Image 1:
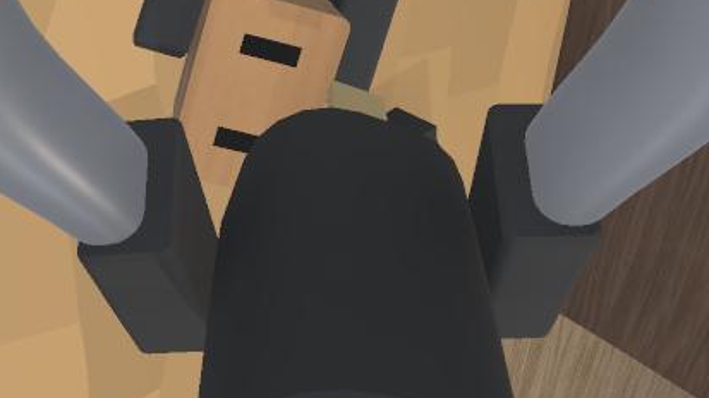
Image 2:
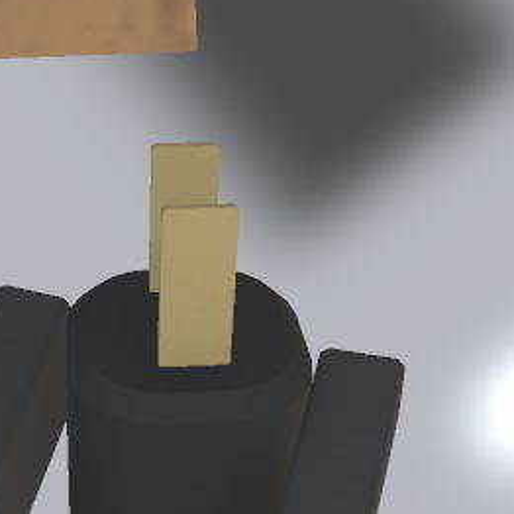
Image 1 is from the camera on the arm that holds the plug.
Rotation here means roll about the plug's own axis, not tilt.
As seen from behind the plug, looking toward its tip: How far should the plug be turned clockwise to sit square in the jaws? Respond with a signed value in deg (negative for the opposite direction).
-23
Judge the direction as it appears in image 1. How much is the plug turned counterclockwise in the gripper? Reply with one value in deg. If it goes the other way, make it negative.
-23
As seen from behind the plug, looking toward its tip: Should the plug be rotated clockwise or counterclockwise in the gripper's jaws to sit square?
Counterclockwise
